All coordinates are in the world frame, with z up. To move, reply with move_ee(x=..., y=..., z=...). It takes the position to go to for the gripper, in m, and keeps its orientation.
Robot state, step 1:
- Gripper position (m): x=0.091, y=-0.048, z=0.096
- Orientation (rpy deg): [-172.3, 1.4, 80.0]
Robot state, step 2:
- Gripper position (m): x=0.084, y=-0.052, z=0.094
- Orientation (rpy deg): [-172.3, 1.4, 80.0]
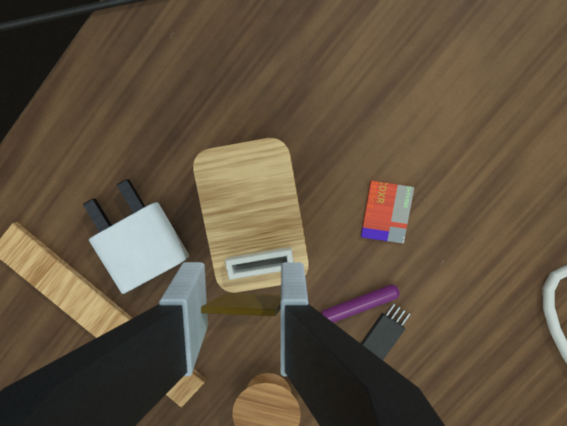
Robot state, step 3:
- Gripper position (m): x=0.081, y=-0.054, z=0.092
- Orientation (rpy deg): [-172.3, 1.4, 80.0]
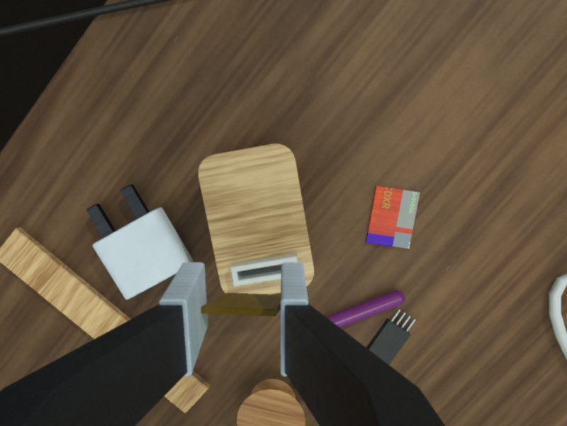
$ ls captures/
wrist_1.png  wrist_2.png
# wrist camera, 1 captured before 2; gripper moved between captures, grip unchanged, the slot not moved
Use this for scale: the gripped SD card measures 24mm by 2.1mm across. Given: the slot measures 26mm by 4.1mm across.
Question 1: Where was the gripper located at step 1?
x=0.091, y=-0.048, z=0.096

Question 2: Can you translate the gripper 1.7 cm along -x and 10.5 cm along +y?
move_ee(x=0.064, y=0.051, z=0.092)
